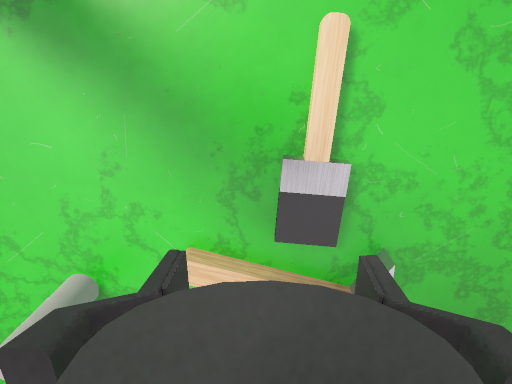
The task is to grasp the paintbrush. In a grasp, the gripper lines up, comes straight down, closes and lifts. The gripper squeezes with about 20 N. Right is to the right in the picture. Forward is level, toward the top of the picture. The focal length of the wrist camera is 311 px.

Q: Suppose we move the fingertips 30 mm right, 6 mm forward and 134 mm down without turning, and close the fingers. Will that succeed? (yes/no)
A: yes

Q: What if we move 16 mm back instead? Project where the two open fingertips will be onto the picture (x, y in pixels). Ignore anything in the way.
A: (191, 309) and (350, 315)

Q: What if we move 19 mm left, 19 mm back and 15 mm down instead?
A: (158, 290) and (297, 295)
